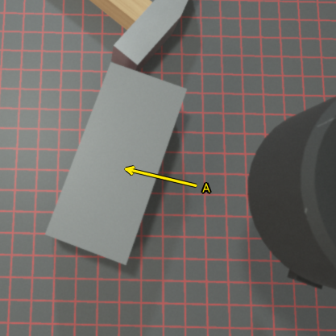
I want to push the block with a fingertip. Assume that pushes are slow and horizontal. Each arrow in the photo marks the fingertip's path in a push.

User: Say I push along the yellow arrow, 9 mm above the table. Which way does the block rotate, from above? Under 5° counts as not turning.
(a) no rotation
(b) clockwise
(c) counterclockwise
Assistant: a
